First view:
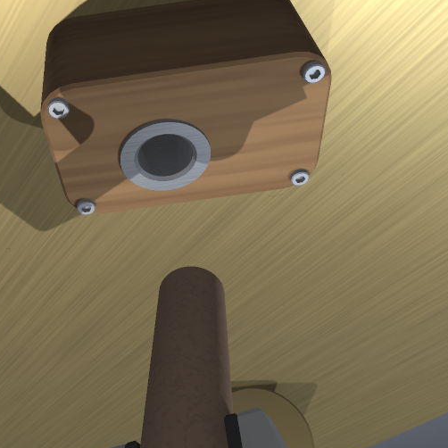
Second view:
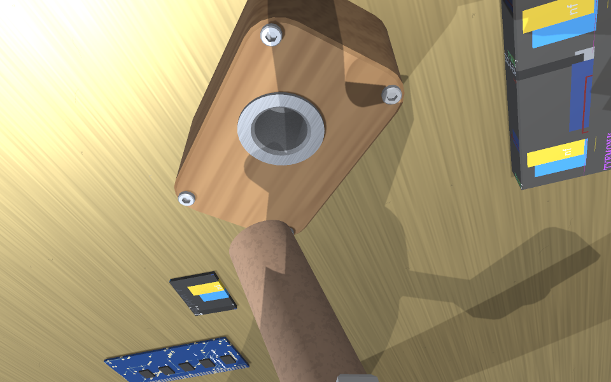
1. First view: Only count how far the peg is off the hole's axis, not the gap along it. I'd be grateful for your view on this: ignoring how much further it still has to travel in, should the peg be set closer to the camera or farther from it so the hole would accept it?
closer
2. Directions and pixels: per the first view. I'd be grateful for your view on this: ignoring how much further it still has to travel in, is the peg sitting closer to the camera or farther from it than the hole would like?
farther
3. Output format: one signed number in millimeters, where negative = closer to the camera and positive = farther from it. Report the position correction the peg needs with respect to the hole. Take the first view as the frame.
-3
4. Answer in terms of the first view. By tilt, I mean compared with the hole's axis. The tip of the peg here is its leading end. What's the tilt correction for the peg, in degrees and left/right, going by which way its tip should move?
7° left
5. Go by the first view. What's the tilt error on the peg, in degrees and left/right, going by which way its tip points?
7° right
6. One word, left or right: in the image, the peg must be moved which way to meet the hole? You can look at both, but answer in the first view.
left
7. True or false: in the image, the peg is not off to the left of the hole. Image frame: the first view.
True
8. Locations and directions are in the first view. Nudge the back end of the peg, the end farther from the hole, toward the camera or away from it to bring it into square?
Away from it
